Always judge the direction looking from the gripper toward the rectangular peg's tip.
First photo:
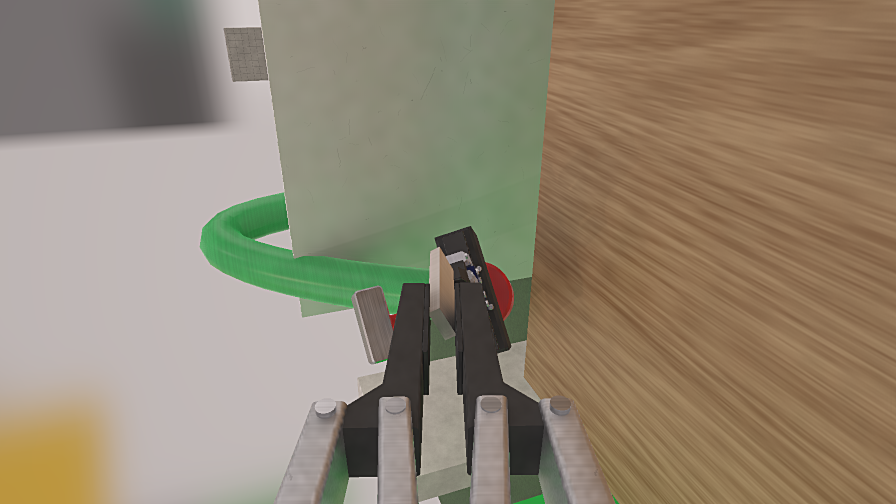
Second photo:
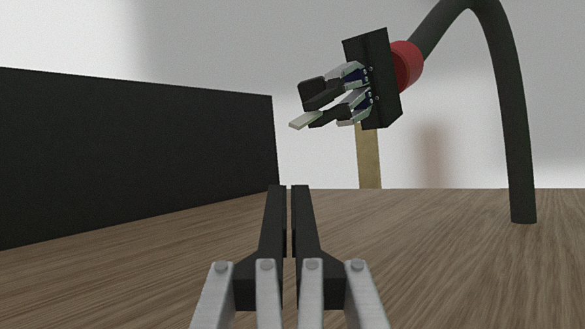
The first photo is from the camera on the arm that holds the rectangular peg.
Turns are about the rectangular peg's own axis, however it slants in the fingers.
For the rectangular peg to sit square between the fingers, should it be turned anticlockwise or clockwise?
clockwise
